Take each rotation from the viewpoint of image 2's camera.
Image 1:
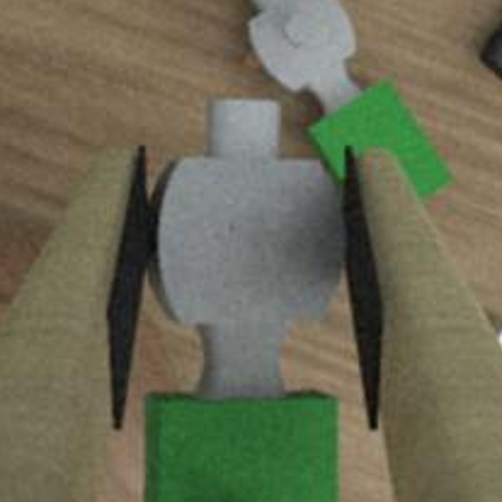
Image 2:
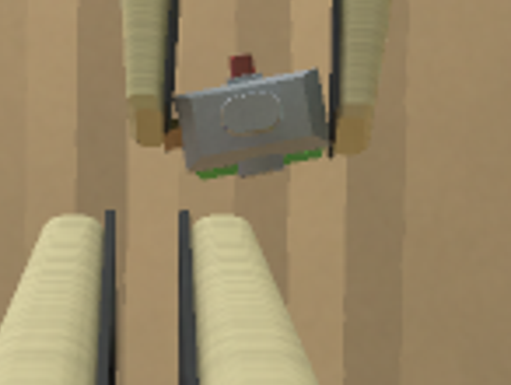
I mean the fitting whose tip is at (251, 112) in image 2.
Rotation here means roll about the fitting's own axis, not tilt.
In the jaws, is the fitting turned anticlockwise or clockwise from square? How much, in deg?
Anticlockwise, 13°

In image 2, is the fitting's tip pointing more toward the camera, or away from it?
Toward
